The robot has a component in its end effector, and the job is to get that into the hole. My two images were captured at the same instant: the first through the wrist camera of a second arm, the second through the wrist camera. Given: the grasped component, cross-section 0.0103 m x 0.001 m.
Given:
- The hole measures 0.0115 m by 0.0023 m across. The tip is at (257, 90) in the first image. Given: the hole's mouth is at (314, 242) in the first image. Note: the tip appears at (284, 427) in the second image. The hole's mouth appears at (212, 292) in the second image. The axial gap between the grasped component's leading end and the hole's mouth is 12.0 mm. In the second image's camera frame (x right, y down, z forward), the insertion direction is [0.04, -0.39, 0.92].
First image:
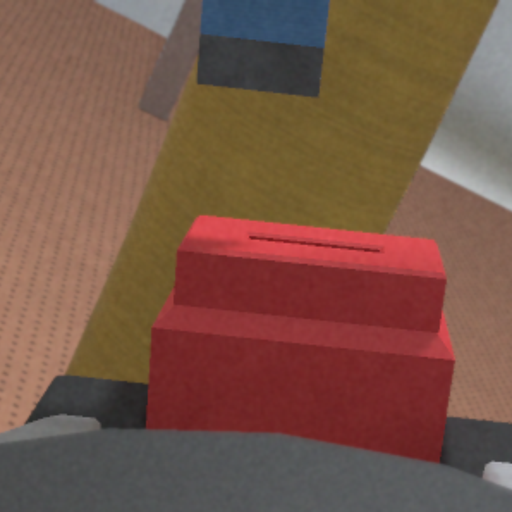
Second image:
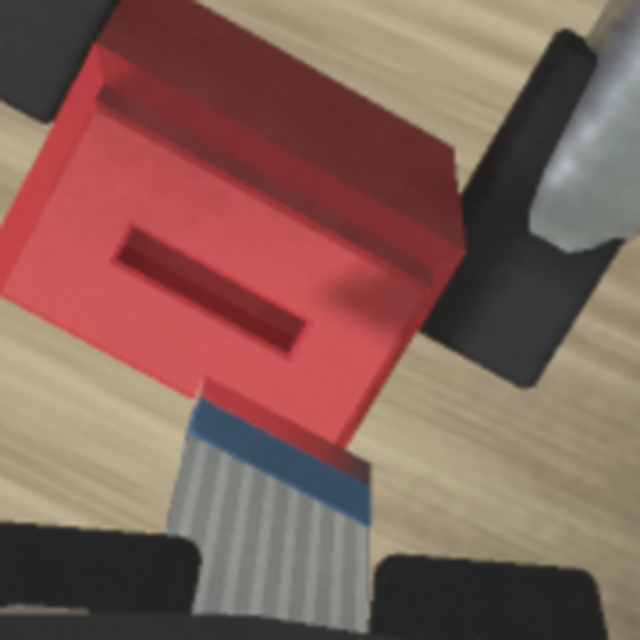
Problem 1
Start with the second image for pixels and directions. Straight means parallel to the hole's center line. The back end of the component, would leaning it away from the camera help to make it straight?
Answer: Yes
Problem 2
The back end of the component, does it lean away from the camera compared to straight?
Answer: No
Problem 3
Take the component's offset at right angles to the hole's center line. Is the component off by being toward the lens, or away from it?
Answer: Away from the lens, 3.2 mm.
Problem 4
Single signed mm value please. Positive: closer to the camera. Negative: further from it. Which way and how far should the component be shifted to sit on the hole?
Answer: 3.2
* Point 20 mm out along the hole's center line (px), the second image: (186, 400)
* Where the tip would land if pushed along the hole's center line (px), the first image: (246, 231)
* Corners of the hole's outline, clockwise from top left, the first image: (249, 232), (380, 246), (380, 252), (247, 238)
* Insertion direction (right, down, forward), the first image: [-0.09, 0.92, 0.37]
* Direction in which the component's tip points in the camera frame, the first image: [-0.10, 0.91, 0.40]
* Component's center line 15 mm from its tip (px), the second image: (273, 519)
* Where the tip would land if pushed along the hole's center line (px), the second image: (292, 360)
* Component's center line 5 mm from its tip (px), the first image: (263, 27)
